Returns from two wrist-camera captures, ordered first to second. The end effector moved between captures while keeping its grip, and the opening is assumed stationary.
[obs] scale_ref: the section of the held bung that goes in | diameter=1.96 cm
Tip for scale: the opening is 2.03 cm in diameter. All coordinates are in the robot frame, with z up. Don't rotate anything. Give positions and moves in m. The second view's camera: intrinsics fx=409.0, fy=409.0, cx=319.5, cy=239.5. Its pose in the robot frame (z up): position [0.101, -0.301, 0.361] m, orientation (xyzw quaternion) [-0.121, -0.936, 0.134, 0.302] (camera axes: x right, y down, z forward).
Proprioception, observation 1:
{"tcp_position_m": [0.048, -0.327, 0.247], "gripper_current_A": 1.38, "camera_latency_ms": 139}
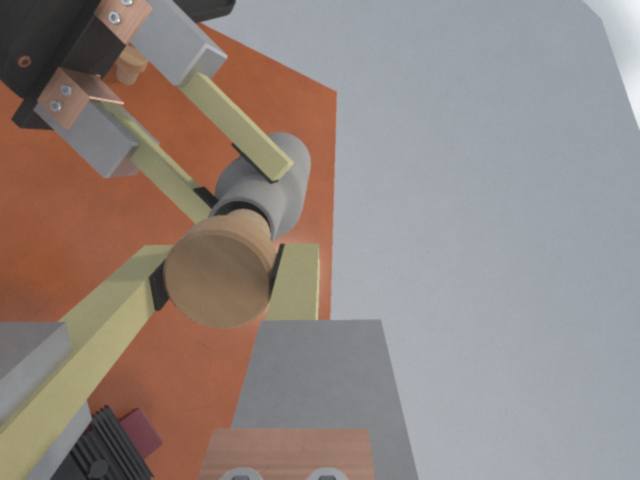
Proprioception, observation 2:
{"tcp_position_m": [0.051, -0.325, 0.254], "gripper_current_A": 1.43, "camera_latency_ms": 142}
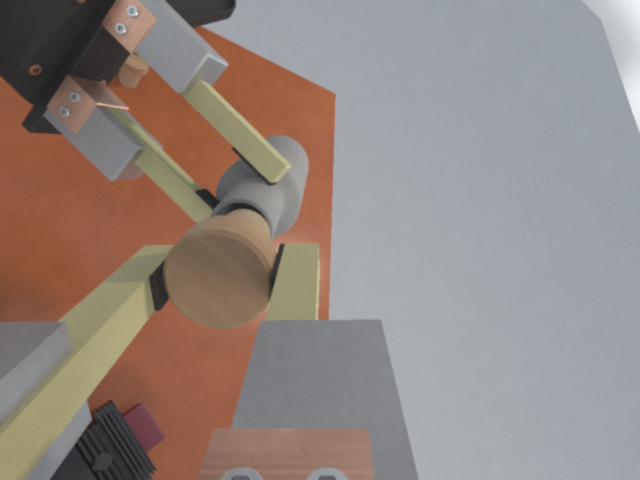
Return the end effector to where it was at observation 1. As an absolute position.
[0.048, -0.327, 0.247]
